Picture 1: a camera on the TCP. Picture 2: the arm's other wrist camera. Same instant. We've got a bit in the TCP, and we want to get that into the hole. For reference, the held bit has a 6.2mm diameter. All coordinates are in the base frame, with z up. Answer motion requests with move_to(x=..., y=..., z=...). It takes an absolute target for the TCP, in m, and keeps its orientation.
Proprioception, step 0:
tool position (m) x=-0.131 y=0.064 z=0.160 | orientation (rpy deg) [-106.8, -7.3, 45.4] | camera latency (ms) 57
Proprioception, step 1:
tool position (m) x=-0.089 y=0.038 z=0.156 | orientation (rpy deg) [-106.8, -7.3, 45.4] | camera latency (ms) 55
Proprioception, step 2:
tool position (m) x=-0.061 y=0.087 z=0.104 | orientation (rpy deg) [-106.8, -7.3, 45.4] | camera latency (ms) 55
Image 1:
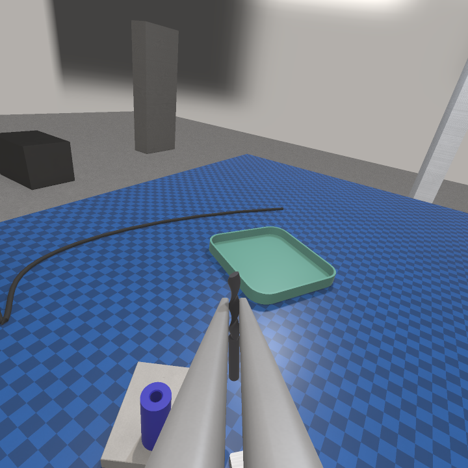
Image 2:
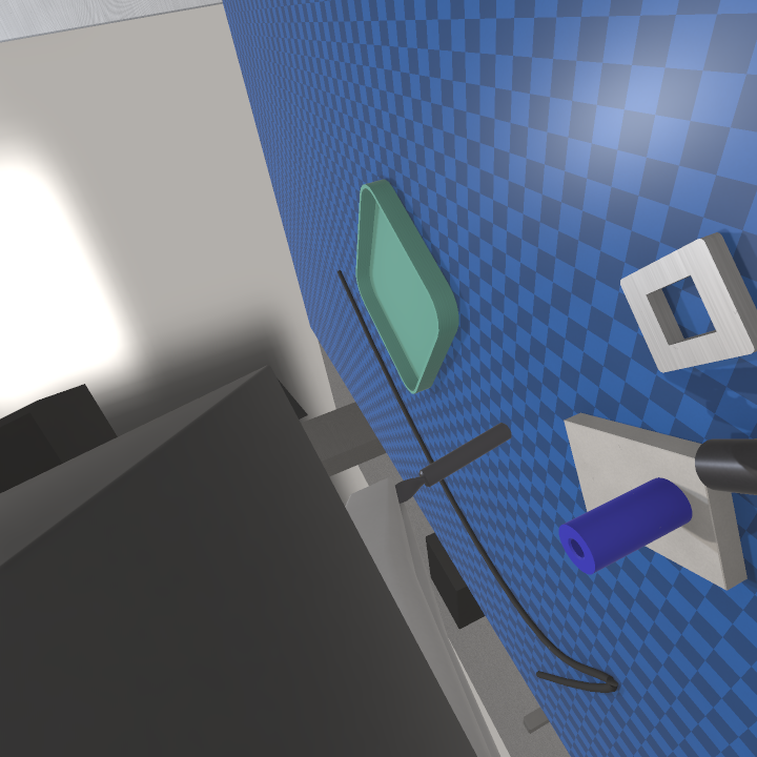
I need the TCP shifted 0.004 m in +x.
move_to(x=-0.057, y=0.087, z=0.104)
